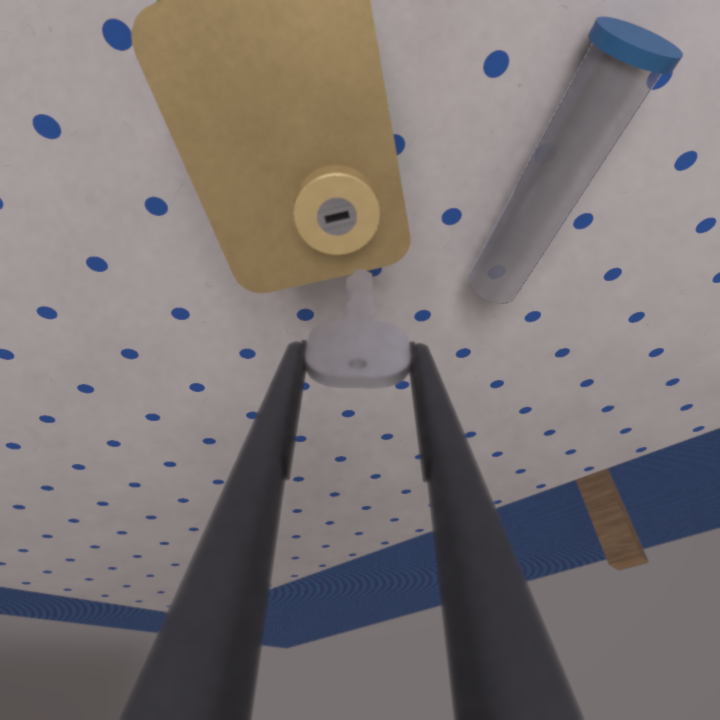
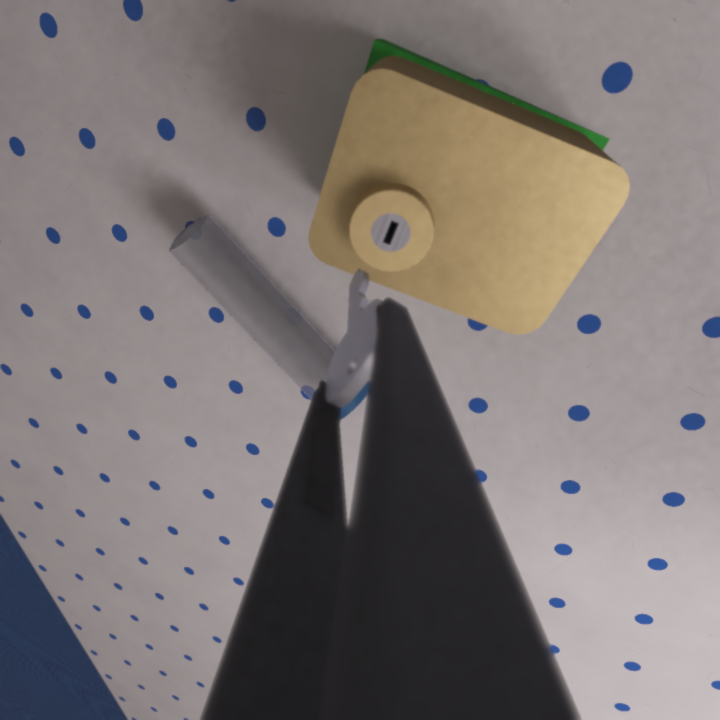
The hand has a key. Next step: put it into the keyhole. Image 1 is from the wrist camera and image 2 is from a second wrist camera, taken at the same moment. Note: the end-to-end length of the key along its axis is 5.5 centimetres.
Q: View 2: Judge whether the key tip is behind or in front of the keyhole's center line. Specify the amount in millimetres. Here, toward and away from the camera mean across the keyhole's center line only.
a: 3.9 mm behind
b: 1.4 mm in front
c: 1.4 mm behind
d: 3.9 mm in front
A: a
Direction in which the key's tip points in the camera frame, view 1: [0.01, -0.57, 0.82]
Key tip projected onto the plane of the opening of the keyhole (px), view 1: [354, 230]
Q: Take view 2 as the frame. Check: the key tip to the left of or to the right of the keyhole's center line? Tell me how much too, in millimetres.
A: 6.8 mm left
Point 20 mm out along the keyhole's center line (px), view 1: [338, 245]
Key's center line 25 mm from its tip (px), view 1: [358, 313]
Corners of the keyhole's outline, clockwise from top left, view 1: [323, 215], [348, 210], [350, 218], [326, 223]
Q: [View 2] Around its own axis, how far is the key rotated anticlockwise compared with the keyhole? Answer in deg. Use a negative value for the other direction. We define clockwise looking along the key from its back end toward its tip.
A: -13
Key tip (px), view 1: [359, 272]
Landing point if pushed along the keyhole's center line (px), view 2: [369, 238]
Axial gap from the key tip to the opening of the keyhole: 28.2 mm
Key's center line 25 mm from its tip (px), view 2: [358, 313]
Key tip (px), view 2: [359, 272]
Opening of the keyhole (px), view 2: [390, 232]
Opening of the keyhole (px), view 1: [337, 217]
